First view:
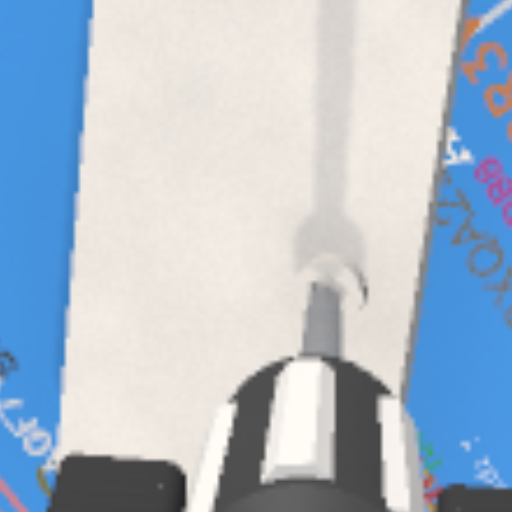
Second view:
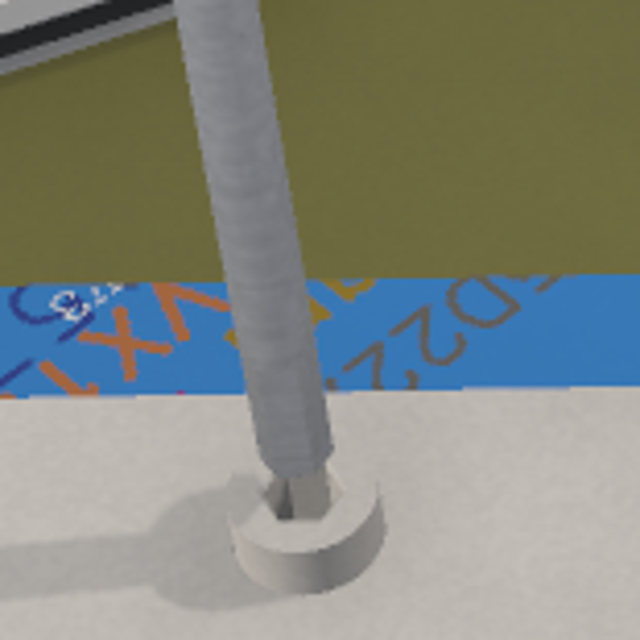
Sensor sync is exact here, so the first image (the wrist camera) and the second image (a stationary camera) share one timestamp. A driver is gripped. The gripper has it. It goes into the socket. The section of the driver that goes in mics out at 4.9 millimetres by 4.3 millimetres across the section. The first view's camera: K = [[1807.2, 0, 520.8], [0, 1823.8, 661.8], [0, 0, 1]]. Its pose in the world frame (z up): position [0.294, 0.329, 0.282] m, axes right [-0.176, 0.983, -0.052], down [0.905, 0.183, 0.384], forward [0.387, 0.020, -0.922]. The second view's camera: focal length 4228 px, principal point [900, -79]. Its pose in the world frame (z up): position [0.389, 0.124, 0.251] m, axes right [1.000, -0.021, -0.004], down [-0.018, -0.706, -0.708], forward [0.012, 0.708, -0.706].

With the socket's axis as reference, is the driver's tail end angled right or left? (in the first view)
right

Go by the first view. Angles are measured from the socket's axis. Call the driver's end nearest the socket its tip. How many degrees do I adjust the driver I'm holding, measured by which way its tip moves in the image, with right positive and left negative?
8°

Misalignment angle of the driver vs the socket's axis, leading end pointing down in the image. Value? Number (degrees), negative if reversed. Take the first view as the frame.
+1

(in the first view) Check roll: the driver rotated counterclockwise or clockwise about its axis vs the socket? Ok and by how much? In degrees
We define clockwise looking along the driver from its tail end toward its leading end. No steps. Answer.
counterclockwise, 4°
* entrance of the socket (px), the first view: [326, 296]
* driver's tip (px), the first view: [324, 301]
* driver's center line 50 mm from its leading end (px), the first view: [319, 383]
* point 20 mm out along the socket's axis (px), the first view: [304, 326]
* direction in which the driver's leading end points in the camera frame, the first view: [-0.09, -0.37, 0.92]
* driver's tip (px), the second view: [297, 457]
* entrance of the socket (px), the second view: [302, 490]
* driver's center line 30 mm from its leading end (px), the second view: [234, 106]
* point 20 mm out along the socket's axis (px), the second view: [269, 295]
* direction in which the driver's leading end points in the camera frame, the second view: [0.04, 0.80, 0.60]
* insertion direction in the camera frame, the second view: [0.00, 0.71, 0.71]
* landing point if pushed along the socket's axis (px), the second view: [302, 488]
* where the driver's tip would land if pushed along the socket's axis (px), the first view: [328, 296]

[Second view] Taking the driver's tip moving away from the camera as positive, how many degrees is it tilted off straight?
-8°

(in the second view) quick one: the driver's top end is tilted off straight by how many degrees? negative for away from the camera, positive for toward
-8°
